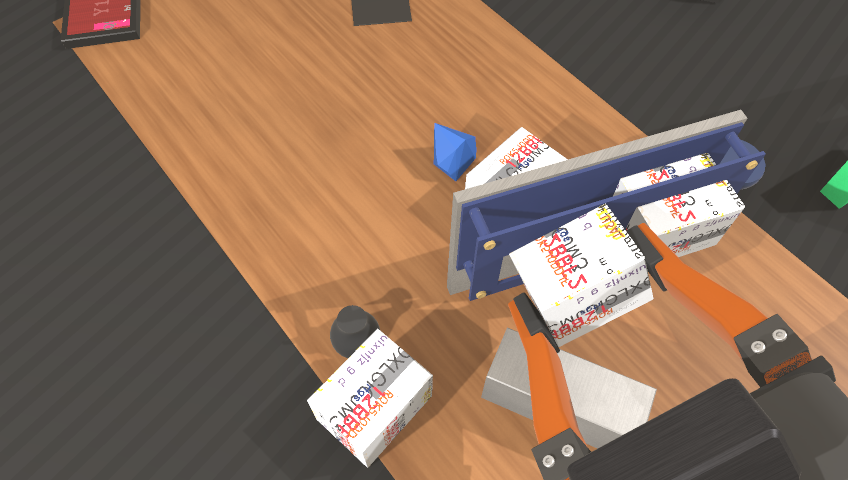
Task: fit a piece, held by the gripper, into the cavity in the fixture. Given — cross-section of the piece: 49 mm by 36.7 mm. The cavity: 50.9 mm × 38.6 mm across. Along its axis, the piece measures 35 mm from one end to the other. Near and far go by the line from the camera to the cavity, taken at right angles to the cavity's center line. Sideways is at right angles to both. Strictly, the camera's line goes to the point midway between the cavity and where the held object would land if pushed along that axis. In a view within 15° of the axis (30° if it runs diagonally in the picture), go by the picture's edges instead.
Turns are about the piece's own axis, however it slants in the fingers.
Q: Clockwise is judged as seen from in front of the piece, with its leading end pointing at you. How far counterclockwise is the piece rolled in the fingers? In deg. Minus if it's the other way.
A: +7

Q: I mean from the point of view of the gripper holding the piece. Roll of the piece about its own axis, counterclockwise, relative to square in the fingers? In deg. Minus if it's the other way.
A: -7

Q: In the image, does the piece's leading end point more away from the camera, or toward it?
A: away

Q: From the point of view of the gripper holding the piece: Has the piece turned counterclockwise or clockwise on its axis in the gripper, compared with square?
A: clockwise
